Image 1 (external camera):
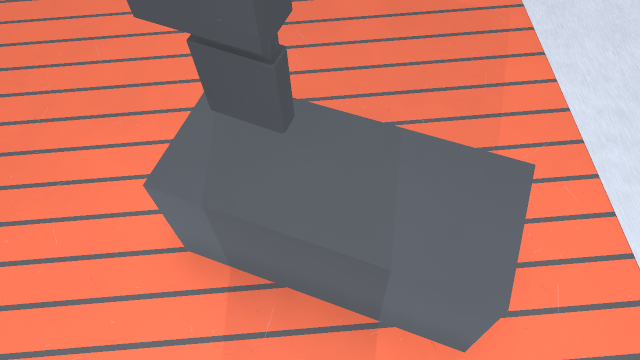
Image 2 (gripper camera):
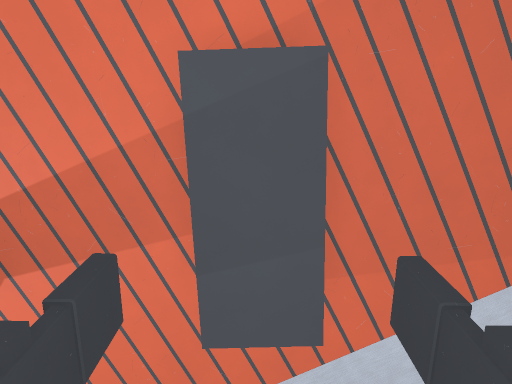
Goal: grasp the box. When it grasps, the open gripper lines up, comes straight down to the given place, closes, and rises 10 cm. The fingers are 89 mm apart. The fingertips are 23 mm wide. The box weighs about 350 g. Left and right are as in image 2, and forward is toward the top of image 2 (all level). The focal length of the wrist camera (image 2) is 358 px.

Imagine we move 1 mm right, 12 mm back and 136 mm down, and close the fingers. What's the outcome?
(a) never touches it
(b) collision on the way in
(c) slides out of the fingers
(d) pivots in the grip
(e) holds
e

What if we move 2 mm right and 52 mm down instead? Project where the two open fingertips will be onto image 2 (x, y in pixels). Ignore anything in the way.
(165, 231) and (356, 233)

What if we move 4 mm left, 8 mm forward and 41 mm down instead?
(144, 223) and (350, 225)
